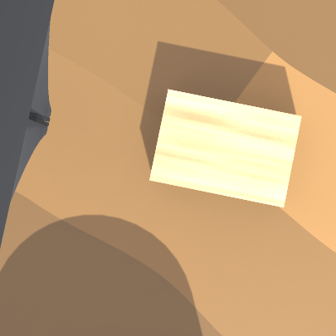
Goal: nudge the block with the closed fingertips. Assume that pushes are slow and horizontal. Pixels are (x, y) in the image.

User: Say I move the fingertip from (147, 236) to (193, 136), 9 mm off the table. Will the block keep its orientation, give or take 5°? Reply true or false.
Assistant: false
